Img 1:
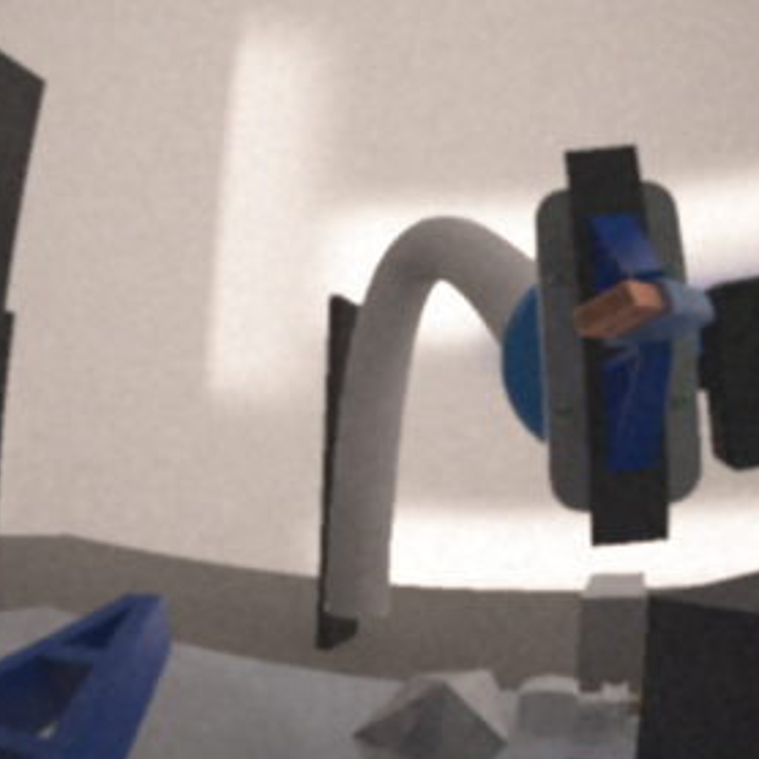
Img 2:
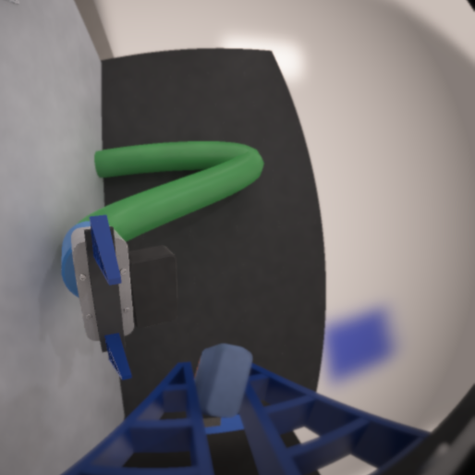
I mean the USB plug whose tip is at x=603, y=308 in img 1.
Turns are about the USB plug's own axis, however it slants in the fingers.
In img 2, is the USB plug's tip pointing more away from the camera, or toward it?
away
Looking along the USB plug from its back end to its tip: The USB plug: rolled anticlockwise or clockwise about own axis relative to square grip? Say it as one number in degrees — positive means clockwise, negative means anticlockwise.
18
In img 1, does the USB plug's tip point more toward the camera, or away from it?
toward
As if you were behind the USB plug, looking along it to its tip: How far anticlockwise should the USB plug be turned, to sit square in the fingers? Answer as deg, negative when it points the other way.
18
